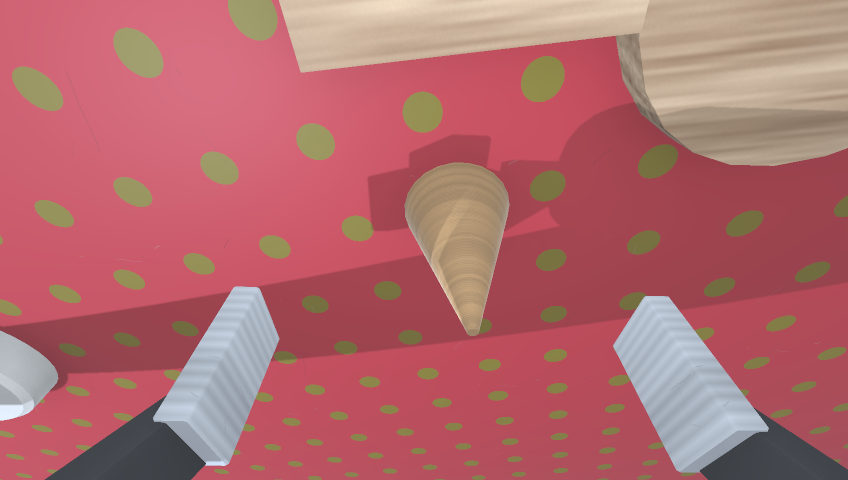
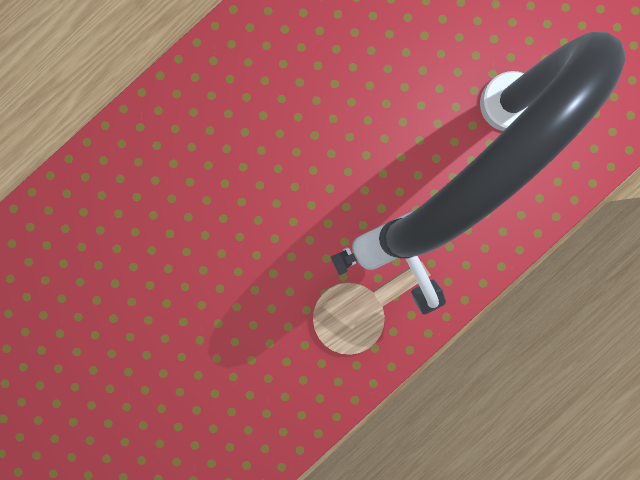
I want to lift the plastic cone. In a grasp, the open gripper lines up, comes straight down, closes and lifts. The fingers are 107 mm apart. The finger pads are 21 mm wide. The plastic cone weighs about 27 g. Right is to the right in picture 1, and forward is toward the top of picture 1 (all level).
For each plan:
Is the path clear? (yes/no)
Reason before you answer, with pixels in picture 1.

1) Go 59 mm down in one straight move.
Path of the gripper's tip: (450, 318) to (442, 210)
Height above the table: 50 mm to -9 mm
After 50 mm, a finger hits the table at (595, 202).
Answer: no
